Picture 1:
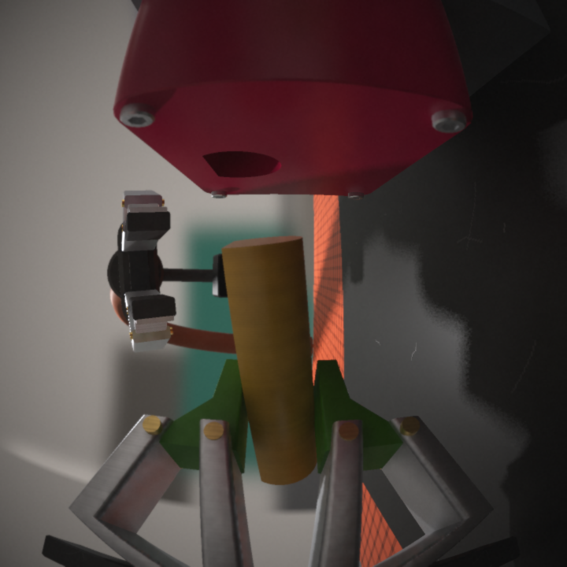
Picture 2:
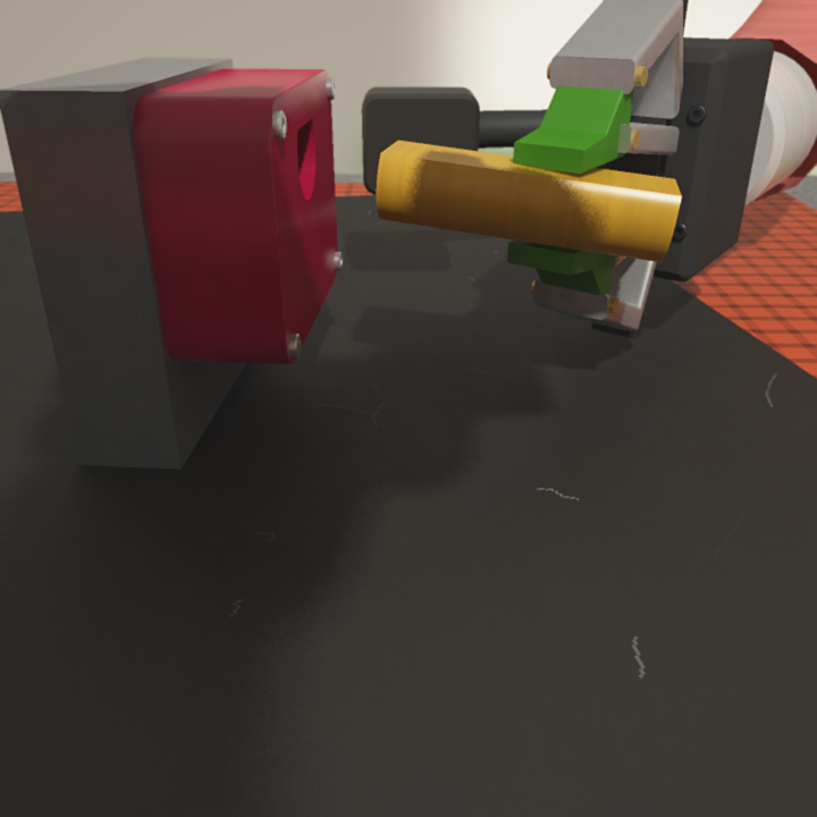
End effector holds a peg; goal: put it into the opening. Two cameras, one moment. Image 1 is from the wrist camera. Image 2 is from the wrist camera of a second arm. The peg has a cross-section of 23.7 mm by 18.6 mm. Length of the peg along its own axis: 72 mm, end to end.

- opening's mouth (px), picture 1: (236, 166)
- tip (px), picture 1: (255, 241)
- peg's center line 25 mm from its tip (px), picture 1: (265, 334)
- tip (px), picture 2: (387, 173)
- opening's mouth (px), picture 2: (307, 151)
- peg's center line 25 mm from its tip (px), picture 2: (482, 187)
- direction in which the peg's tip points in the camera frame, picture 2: [-0.97, -0.18, 0.14]
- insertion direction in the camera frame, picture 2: [-1.00, -0.03, 0.07]
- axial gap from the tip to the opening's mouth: 20.4 mm
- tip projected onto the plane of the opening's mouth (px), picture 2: (310, 172)
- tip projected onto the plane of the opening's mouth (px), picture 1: (256, 162)
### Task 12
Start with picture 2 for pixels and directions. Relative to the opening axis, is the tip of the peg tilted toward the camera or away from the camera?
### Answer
away
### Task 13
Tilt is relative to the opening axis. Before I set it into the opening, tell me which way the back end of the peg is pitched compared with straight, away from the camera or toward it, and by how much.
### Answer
Toward the camera by 7°
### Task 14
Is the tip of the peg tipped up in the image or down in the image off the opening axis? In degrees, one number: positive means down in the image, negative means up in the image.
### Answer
-7
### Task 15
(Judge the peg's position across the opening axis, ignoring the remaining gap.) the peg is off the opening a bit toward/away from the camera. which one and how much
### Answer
away, 3.6 mm
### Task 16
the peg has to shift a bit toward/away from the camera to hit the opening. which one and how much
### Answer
toward, 3.6 mm
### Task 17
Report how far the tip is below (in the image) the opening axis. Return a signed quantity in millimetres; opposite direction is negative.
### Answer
5.0
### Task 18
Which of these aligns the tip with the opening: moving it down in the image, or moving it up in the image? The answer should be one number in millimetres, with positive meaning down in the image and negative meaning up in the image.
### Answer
-5.0
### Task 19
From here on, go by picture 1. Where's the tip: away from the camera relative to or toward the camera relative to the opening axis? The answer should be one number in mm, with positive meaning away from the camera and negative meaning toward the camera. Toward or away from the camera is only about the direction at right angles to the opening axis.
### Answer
-3.2
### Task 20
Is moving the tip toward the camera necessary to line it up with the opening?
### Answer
no
